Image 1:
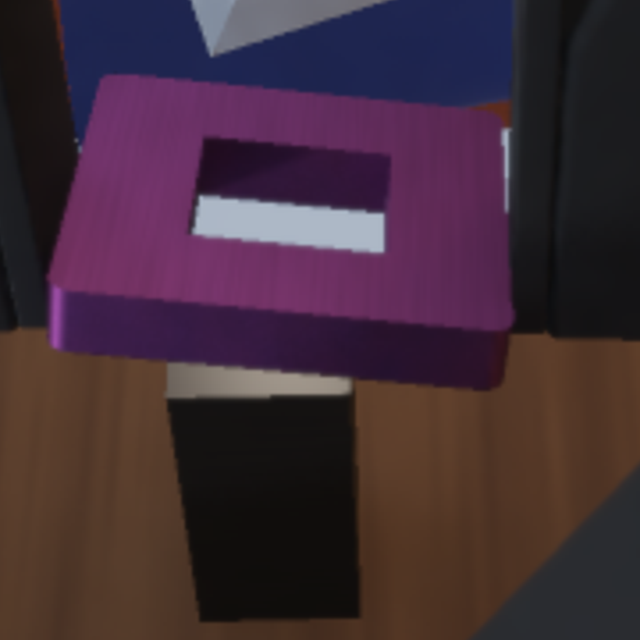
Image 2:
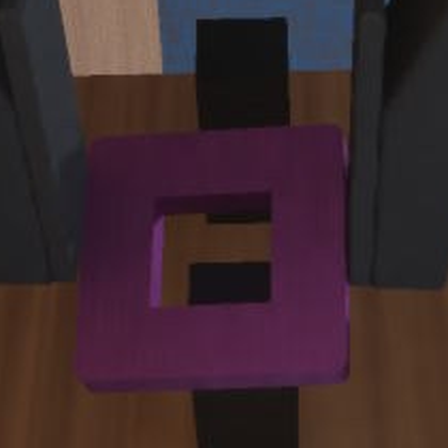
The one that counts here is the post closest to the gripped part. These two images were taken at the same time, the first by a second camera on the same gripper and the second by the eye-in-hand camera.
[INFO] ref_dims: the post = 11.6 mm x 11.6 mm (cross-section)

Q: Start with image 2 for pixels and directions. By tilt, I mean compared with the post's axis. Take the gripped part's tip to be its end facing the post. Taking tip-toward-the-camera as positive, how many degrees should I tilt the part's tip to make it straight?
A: 16.6 degrees
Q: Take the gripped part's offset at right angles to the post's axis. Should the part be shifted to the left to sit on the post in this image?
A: No
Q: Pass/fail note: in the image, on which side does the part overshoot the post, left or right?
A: Left
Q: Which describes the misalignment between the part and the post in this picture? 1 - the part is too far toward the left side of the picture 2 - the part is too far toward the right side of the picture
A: 1
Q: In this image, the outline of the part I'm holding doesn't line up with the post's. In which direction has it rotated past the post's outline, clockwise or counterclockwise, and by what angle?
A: Clockwise, 2.6°.
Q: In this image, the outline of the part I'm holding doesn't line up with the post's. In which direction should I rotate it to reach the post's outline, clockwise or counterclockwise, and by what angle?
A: Counterclockwise, 2.6°.
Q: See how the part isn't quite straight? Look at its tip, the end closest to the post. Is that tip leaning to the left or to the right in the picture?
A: Right
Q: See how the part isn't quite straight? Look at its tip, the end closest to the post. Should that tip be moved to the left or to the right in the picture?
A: Left
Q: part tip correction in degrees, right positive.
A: -8.0
